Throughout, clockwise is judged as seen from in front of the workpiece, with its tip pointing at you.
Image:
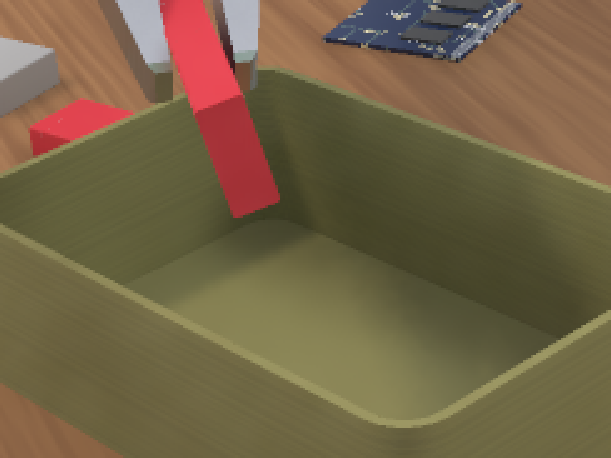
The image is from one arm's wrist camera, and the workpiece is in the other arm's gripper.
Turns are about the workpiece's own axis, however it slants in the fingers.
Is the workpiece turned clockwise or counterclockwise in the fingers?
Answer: Counterclockwise

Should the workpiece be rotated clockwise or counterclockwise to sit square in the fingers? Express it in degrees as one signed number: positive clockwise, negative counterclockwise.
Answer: 15

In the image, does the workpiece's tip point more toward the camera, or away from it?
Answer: Toward
